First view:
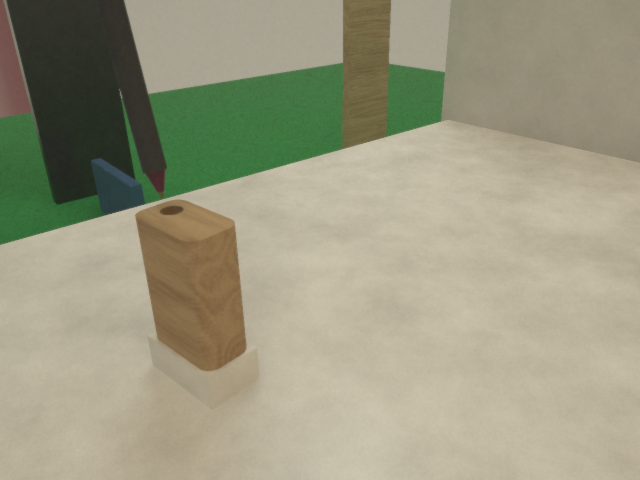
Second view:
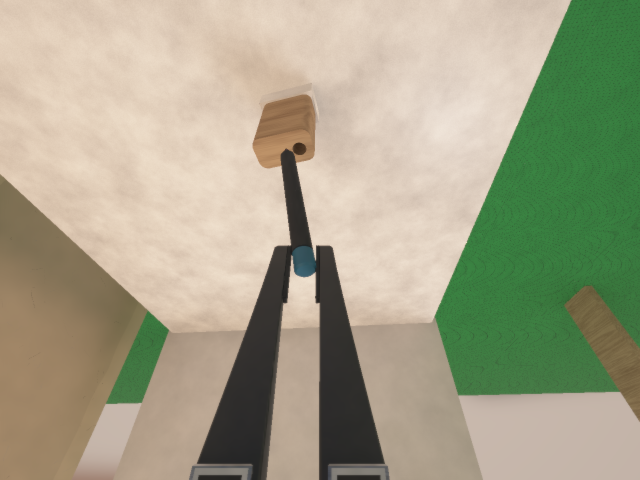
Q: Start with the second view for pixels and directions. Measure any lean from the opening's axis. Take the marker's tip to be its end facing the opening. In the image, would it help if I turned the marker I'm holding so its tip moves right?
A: Yes
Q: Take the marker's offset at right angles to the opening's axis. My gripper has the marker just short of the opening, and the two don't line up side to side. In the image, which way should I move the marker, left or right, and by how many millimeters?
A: Right, 10.7 mm
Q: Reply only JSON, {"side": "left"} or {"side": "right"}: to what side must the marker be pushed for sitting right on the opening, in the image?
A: {"side": "right"}
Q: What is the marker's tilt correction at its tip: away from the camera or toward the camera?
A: The tip needs 5° toward the camera.
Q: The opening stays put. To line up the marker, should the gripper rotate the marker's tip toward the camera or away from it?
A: Rotate the tip 5° toward the camera.
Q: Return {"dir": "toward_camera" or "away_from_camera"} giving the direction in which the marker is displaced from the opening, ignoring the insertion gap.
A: {"dir": "toward_camera"}
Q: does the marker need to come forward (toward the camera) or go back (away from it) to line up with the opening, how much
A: back, 4.8 mm
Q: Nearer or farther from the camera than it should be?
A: nearer
